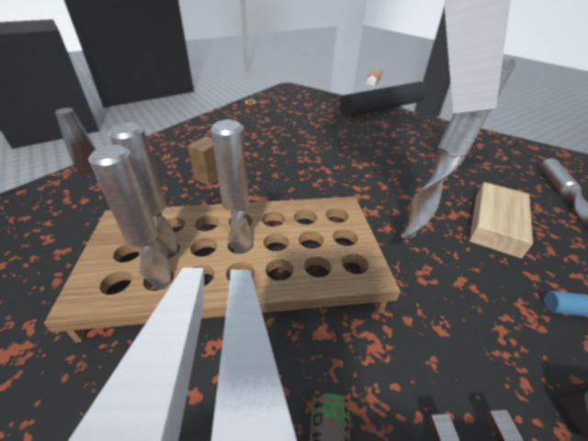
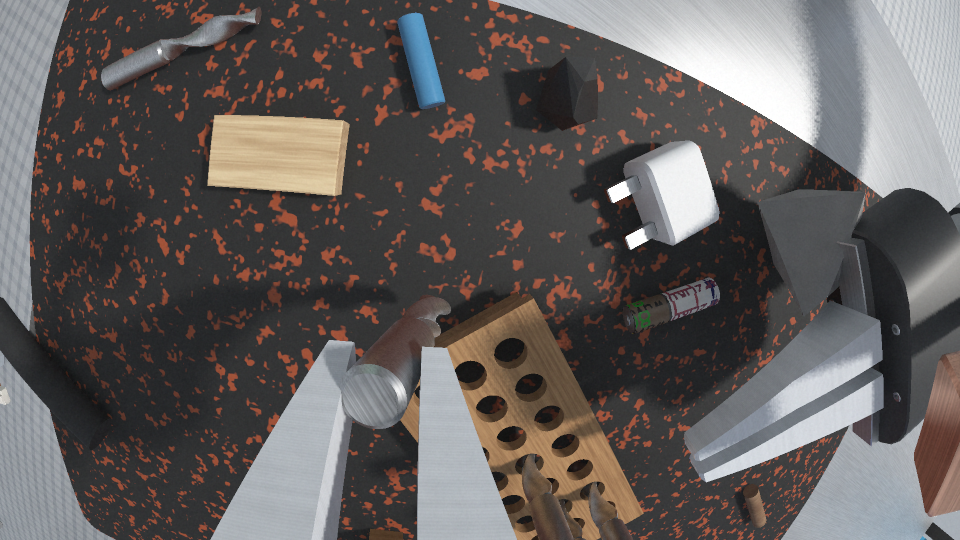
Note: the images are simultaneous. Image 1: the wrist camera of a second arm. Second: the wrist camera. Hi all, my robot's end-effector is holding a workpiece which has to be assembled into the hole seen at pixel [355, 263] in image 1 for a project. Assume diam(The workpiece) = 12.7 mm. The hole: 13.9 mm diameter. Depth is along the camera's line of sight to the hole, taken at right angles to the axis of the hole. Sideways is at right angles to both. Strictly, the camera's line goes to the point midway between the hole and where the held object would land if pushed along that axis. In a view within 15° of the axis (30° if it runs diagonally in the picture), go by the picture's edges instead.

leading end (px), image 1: [409, 233]
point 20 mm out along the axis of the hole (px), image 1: [361, 234]
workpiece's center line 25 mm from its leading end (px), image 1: [428, 195]
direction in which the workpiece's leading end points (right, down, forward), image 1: [-0.18, 0.81, 0.56]
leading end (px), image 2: [435, 304]
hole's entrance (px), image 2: [511, 353]
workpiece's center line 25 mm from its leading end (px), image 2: [425, 319]
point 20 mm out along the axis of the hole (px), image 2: [520, 375]
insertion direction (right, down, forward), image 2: [-0.12, -0.22, 0.97]
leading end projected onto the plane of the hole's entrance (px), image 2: [435, 302]
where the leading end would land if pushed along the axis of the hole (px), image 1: [407, 237]
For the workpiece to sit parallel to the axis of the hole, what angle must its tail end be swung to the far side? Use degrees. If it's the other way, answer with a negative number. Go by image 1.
-8
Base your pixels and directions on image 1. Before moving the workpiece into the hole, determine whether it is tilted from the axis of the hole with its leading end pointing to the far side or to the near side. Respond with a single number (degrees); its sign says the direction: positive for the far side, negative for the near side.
-8
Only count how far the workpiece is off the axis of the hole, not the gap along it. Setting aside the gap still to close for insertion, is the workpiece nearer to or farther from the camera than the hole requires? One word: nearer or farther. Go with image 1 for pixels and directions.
farther
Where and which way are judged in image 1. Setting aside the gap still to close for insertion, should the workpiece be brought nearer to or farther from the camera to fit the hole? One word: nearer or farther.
nearer
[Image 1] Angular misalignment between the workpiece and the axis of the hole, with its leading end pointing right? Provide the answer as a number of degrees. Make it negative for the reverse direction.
-6
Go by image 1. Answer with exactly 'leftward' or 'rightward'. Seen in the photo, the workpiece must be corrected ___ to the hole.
leftward
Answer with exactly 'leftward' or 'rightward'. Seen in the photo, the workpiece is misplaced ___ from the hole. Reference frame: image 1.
rightward
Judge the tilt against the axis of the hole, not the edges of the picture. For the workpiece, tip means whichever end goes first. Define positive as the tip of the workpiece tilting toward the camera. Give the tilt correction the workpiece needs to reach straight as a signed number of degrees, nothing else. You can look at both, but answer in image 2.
9
